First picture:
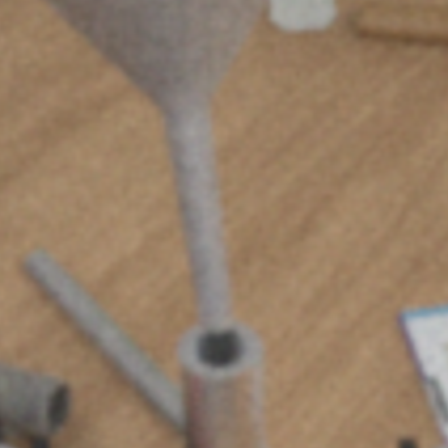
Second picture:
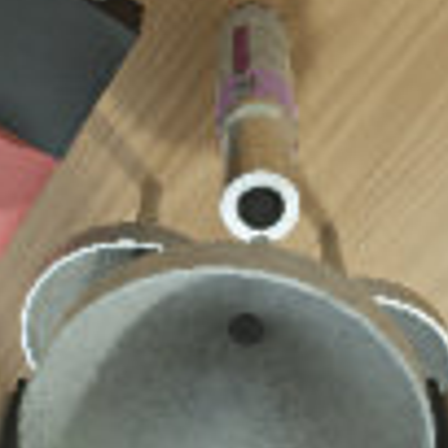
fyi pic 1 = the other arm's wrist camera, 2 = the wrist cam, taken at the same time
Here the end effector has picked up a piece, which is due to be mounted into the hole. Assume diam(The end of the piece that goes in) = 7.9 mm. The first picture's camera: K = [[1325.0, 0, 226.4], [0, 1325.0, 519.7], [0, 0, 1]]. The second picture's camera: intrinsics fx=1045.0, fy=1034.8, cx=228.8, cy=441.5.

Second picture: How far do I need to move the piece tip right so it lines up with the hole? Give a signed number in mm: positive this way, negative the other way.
0.4

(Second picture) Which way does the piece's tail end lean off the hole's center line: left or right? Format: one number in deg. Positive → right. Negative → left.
-4

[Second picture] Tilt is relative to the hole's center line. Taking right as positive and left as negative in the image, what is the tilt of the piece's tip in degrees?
4°

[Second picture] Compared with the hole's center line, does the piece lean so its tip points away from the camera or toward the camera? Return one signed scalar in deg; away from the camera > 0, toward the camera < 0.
10

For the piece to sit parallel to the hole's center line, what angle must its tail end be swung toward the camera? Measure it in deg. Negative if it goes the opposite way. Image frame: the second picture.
-10

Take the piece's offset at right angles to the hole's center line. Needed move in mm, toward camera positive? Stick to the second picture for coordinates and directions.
4.1 mm

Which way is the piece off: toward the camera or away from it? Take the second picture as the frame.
Away from the camera, 4.1 mm.

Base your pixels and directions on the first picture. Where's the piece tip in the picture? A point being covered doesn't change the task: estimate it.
[217, 322]

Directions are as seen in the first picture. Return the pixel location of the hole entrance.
[220, 348]

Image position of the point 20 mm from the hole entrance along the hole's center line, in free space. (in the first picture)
[215, 264]

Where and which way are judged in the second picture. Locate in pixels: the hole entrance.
[260, 208]

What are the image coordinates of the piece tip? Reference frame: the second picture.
[260, 248]

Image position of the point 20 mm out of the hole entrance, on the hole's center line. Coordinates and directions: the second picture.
[263, 255]

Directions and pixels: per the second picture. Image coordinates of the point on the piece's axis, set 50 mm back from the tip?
[242, 352]

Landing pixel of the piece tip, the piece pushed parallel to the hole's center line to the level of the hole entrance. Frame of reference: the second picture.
[259, 225]

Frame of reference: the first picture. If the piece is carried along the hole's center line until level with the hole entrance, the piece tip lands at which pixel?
[219, 362]
